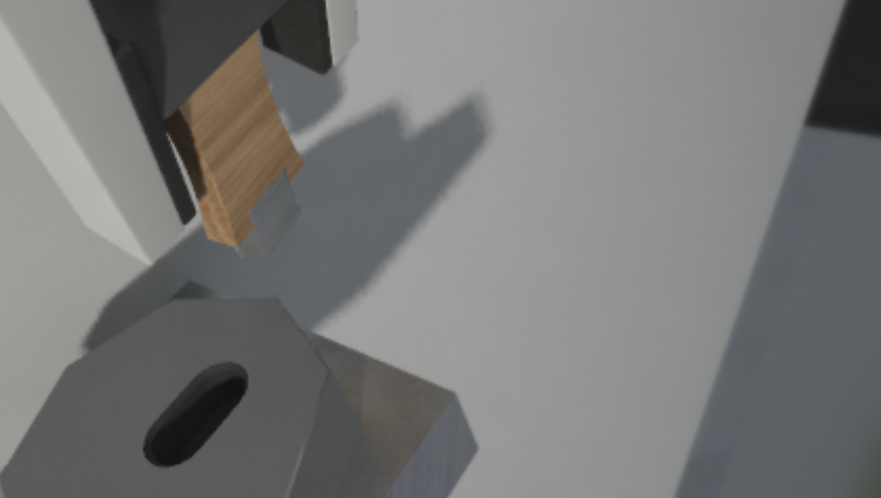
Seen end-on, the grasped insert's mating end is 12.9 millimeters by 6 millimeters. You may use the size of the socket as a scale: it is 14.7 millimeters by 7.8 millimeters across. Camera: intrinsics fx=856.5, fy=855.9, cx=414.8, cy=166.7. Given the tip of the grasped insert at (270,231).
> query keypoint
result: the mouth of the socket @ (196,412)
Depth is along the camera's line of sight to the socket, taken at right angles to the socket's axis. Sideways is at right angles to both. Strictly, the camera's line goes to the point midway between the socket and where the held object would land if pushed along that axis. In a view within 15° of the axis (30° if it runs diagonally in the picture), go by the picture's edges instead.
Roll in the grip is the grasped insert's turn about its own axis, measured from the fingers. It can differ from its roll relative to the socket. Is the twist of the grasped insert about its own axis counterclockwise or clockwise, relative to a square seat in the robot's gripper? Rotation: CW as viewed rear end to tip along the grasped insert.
Counterclockwise

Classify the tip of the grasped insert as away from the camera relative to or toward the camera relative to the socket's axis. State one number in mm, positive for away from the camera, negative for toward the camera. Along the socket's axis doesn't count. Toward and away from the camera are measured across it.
22

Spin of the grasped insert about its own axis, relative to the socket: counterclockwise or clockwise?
Counterclockwise

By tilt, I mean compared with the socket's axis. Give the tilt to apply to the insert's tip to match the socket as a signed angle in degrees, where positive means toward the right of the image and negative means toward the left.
+4°

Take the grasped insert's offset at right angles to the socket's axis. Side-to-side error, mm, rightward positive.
21 mm

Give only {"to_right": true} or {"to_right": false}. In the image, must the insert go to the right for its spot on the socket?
{"to_right": false}

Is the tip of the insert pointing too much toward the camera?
No

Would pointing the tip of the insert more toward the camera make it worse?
No

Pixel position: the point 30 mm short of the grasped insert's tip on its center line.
(205,70)

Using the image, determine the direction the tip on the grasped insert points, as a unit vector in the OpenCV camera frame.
[0.17, 0.74, 0.65]

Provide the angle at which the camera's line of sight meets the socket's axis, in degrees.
45°

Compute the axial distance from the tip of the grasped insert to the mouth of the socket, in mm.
2 mm

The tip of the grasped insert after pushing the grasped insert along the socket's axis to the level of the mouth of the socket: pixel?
(275,241)
